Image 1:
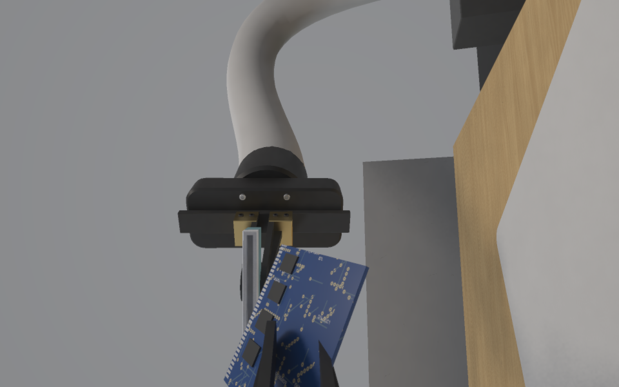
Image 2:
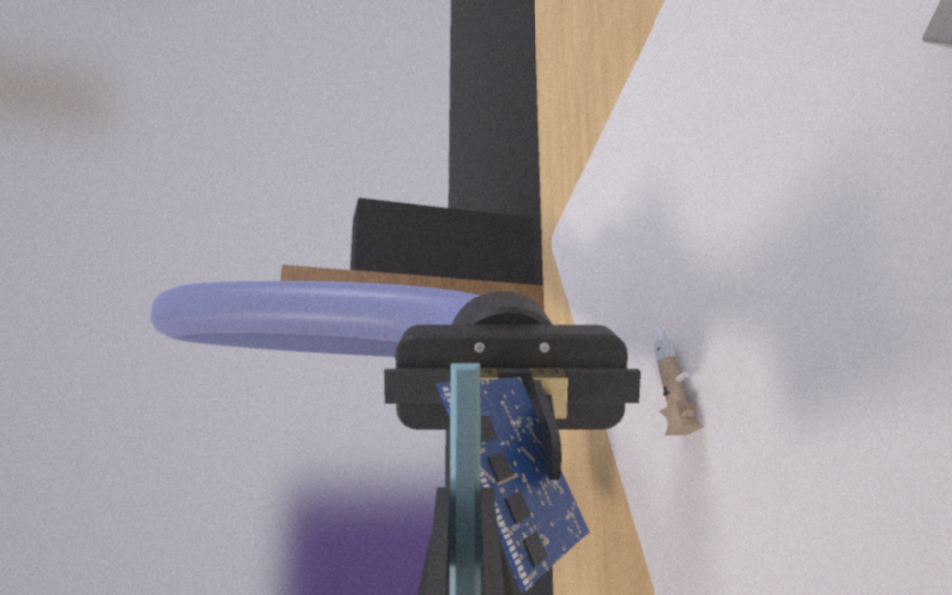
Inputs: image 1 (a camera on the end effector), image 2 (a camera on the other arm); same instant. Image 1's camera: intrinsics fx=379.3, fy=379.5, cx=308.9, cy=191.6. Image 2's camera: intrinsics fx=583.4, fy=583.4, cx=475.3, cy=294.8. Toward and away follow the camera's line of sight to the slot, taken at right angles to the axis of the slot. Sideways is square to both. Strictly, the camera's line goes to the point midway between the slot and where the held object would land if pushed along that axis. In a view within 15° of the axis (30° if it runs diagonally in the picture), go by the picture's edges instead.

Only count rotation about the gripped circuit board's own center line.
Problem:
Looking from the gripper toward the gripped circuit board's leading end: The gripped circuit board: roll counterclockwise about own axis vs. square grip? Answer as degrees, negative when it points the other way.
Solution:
-26
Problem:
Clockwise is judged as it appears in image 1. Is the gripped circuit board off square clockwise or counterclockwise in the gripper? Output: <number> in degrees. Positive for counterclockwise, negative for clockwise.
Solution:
-26
